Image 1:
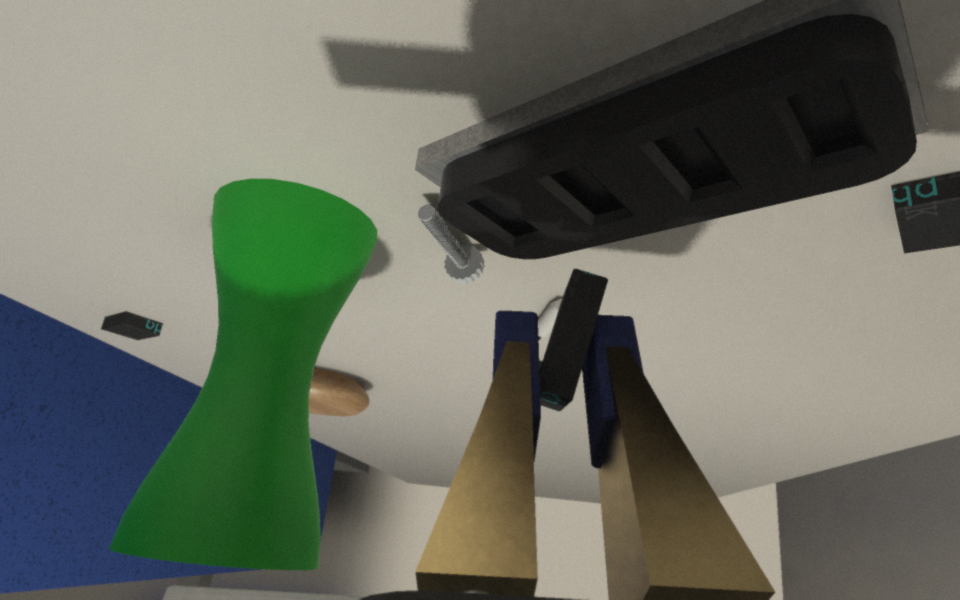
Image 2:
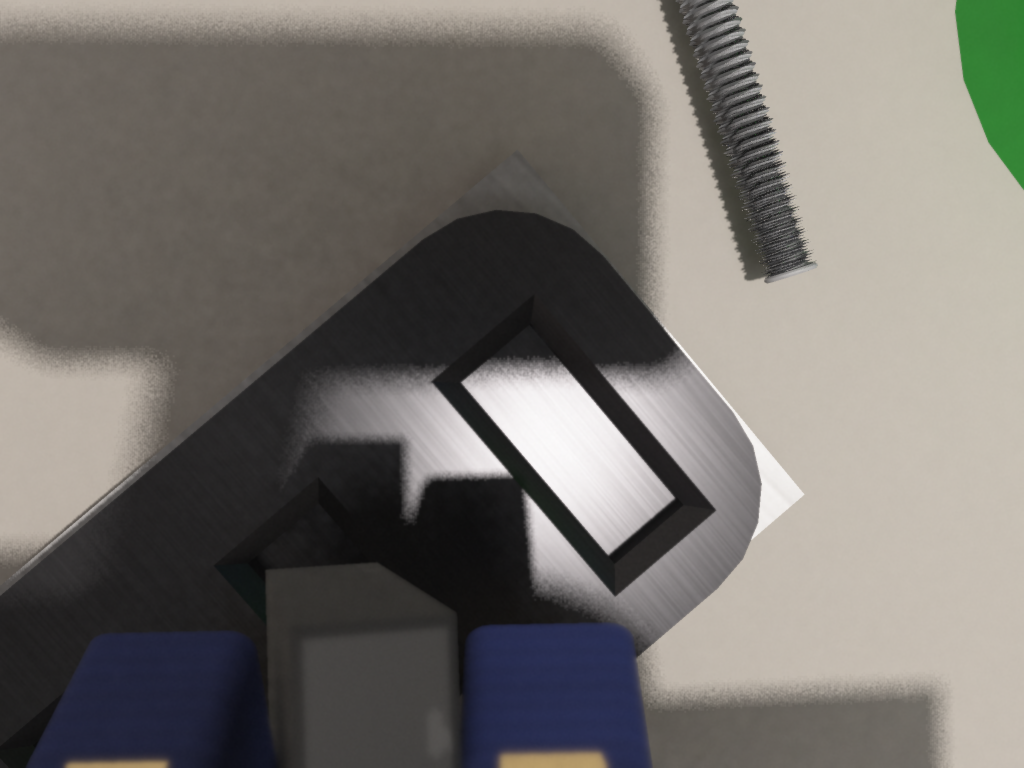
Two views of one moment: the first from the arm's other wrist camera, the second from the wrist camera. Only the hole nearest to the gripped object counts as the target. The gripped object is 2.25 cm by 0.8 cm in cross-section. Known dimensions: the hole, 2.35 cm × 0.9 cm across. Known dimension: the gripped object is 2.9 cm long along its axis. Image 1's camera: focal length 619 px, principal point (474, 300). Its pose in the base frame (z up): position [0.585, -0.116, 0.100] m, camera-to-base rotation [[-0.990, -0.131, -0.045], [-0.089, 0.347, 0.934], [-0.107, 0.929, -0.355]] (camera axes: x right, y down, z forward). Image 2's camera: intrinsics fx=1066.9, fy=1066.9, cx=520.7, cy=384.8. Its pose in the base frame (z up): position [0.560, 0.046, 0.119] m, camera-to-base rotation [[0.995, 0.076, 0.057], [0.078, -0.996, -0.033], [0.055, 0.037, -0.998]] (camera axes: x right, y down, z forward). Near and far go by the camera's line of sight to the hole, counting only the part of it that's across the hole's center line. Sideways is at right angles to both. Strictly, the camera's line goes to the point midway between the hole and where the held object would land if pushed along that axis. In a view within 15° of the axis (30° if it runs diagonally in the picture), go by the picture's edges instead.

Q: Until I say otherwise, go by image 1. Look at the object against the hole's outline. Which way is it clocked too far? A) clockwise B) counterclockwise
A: A
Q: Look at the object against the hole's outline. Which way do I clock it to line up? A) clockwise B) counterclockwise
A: B
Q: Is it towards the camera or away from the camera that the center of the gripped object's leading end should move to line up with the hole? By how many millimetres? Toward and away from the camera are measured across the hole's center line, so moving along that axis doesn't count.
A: 0 mm
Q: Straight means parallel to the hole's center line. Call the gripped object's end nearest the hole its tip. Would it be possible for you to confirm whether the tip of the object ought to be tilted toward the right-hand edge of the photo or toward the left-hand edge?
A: It ought to be tilted toward the left-hand edge.
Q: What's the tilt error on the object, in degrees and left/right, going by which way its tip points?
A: 13° right
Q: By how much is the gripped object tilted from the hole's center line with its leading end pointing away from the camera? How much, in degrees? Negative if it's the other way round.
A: -4
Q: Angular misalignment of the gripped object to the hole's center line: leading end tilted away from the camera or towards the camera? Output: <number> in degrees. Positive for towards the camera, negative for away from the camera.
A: +4
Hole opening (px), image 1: (587, 198)
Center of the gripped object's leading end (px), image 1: (584, 286)
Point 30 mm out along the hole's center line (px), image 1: (582, 309)
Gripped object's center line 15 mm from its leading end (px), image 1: (566, 345)
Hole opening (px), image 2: (360, 629)
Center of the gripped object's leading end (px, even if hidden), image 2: (325, 720)
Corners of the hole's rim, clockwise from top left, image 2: (243, 567), (315, 506), (475, 689), (404, 750)
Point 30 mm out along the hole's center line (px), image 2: (318, 746)
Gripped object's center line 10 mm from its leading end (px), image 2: (340, 757)
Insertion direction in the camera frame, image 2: [-0.05, -0.04, 1.00]
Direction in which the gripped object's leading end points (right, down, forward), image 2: [-0.27, 0.07, 0.96]
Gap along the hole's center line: 24 mm
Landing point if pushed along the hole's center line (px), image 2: (358, 631)
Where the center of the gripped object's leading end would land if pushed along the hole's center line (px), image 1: (588, 198)
